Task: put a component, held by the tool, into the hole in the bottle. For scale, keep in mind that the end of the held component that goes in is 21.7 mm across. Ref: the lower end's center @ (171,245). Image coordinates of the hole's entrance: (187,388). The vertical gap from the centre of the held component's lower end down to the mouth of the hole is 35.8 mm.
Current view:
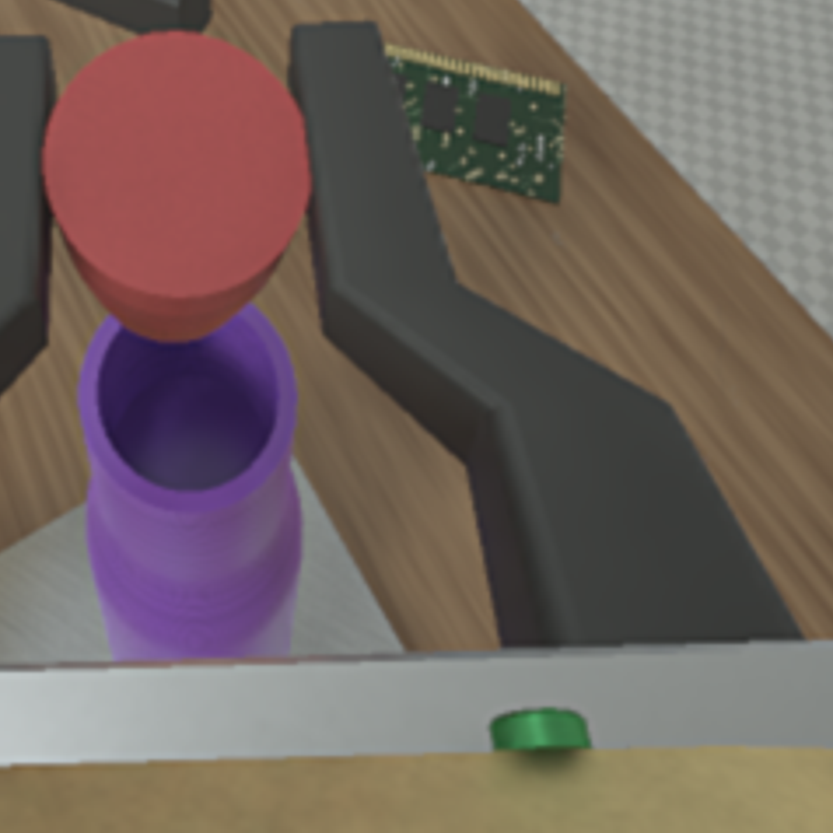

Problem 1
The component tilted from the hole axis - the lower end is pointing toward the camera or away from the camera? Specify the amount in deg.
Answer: Away, 9.4°
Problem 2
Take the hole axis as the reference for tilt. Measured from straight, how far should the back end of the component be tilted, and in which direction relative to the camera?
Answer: 9.4°, away from the camera
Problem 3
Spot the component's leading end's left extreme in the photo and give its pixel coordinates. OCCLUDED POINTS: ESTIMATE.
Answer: (83,248)
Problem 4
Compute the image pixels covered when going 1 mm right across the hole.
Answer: 8.2
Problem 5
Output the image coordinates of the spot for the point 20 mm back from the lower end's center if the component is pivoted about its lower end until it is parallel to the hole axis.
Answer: (164,139)
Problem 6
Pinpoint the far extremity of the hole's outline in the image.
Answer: (182,297)
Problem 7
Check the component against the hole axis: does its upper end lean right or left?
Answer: Right
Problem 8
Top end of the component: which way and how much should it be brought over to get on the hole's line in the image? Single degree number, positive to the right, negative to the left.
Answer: -2.4°
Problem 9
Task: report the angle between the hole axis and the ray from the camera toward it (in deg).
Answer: 20.8°
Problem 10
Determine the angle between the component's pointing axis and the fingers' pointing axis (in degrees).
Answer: 80.8°
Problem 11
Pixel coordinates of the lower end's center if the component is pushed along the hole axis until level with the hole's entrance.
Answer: (179,388)
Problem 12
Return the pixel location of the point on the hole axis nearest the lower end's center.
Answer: (180,246)
